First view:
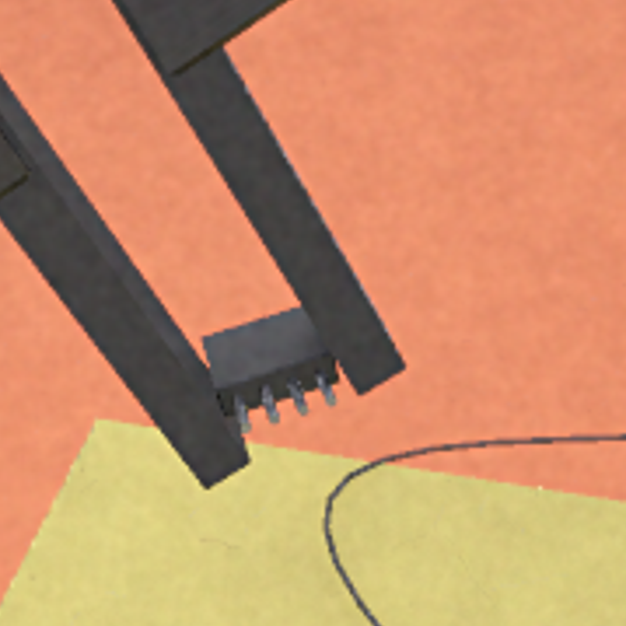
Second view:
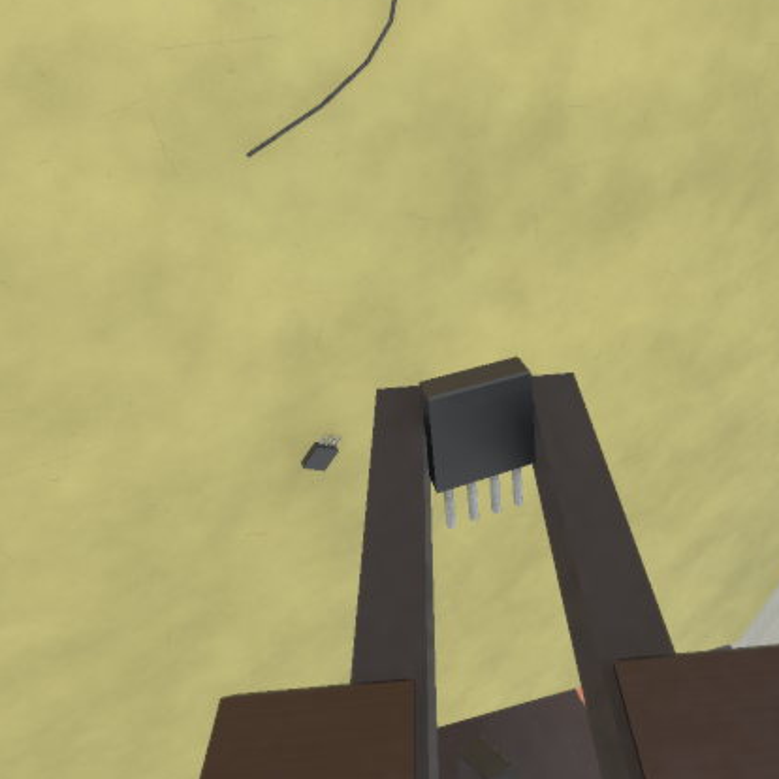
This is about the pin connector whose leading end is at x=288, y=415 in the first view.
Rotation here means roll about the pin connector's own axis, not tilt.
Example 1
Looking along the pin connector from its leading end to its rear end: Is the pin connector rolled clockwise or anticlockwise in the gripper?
clockwise
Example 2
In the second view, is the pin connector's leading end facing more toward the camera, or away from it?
away
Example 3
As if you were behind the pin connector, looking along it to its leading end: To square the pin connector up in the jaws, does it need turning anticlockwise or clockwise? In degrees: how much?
16° clockwise
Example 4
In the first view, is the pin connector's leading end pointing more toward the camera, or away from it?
toward
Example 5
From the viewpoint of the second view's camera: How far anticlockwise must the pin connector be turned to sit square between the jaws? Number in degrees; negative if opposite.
-16
